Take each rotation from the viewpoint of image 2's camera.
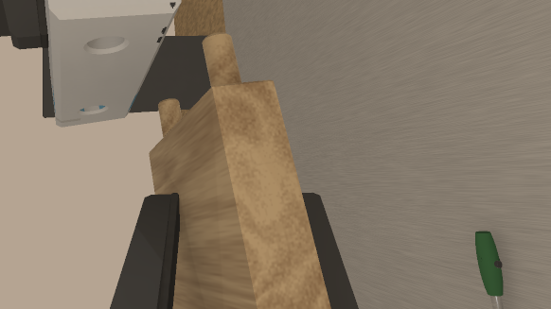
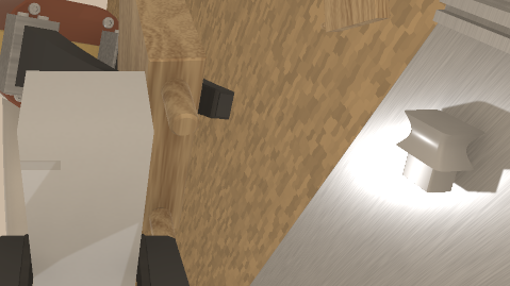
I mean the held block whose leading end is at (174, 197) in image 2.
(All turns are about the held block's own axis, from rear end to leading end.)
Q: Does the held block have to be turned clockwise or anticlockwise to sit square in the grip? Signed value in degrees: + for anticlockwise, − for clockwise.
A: -21
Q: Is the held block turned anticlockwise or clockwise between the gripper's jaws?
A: anticlockwise
